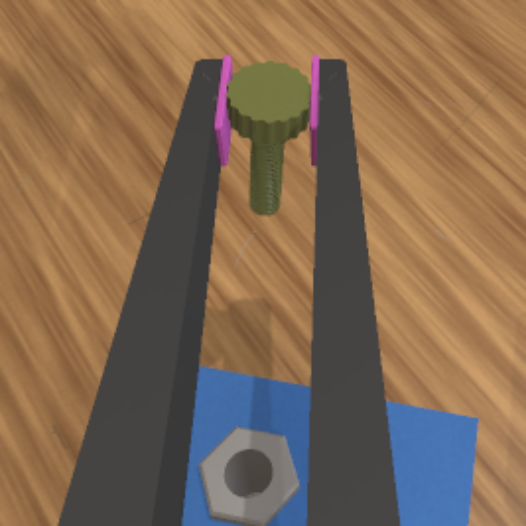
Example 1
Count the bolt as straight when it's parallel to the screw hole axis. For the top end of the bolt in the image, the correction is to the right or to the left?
left

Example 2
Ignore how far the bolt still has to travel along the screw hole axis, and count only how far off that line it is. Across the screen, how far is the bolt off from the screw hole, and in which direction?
7.1 mm to the right

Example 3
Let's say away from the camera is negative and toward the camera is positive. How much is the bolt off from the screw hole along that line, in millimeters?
-40.8 mm

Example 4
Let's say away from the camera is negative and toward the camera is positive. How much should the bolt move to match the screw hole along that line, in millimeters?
+40.8 mm
